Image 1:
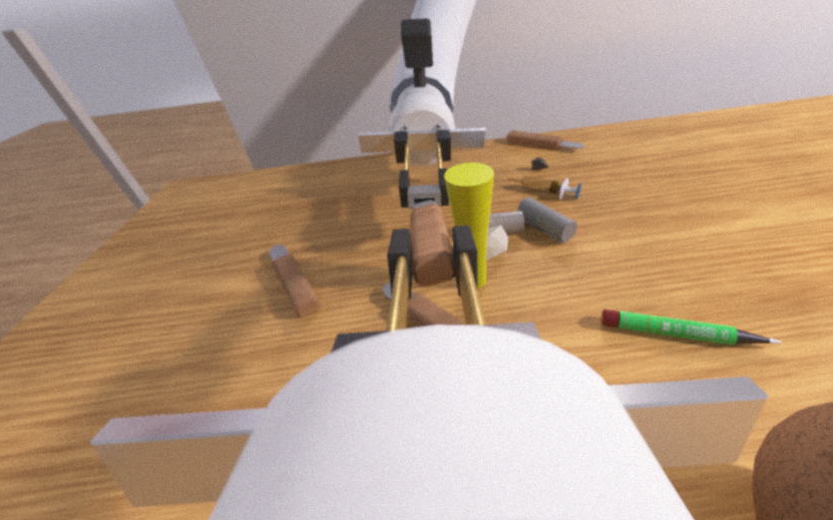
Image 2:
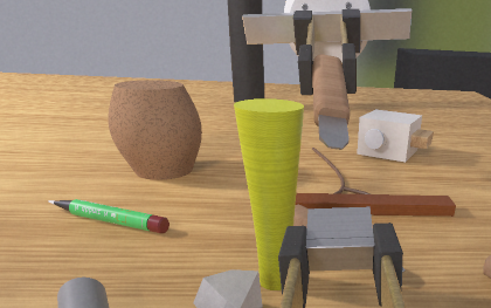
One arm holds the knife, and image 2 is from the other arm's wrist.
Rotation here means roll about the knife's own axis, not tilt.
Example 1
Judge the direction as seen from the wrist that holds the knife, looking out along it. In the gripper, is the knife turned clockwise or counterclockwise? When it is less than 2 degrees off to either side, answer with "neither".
Counterclockwise
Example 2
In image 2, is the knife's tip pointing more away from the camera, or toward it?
Toward
